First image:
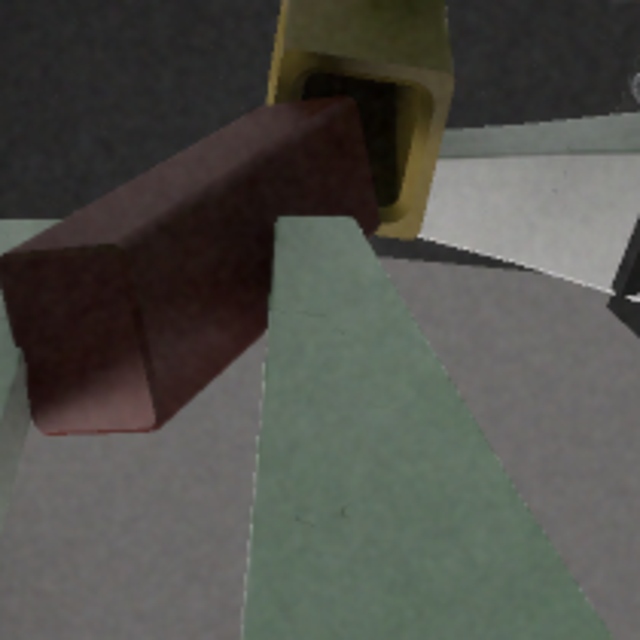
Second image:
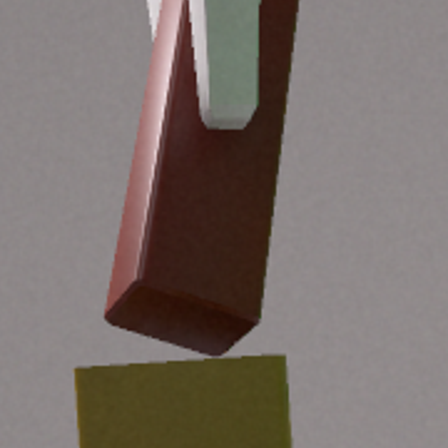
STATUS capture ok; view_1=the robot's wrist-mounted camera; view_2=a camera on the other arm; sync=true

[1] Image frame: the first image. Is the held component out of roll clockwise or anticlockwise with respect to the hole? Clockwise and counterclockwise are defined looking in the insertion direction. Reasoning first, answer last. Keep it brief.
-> Across its tip, its midline runs from (305, 104) to (331, 231)
Matched to the hole, that would run from (332, 106) to (306, 228)
So it's rolled about 25° anticlockwise
Answer: Anticlockwise

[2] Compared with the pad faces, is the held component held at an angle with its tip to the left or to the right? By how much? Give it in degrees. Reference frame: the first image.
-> Right, 21°

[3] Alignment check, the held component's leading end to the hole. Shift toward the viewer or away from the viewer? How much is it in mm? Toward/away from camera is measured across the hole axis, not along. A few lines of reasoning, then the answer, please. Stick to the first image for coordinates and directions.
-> The first image: tip at (318, 168), hole at (353, 147)
The second image: tip at (180, 323), hole at (184, 364)
Let g be the gap along the axis, d the offset away from the first image's camera, and s the offset to the right in the first image
s ≈ -3.5 mm
In the first image it looks 2.1 mm out along the axis: 0.52 g + 0.85 d + 0.02 s = 2.1
In the second image it looks 4.6 mm out along the axis: 1.0 g + 0.01 d + 0.05 s = 4.6
Solving: g = 4.8 mm, d = -0.4 mm
Answer: Away, 0.4 mm

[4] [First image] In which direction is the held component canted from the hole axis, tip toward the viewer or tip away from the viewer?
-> Away

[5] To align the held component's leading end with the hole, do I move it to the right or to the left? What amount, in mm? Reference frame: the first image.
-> Right, 3.5 mm

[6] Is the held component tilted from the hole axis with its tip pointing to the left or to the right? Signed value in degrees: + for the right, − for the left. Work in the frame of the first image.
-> 21

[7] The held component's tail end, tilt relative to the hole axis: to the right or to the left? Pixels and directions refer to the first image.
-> Left

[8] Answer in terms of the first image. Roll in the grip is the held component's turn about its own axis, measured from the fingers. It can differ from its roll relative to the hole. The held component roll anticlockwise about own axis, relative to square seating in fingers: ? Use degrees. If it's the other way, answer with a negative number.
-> 11
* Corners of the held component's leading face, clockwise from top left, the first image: (259, 109), (353, 98), (379, 227), (285, 235)
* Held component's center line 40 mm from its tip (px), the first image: (124, 309)
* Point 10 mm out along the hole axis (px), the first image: (353, 199)
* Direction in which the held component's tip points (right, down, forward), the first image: [0.34, -0.21, 0.92]
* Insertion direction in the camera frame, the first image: [-0.02, -0.47, 0.88]
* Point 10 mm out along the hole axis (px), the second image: (177, 271)
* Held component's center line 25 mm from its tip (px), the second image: (209, 137)
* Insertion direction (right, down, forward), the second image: [0.07, 1.00, -0.01]
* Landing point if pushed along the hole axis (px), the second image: (183, 366)
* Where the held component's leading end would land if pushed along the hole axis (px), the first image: (319, 144)

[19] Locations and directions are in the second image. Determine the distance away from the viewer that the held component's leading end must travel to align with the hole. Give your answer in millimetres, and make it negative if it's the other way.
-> -3.6

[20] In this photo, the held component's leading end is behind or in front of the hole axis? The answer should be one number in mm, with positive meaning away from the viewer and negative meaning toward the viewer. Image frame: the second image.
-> 3.6

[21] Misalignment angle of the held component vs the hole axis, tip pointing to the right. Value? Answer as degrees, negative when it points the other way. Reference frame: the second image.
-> -11
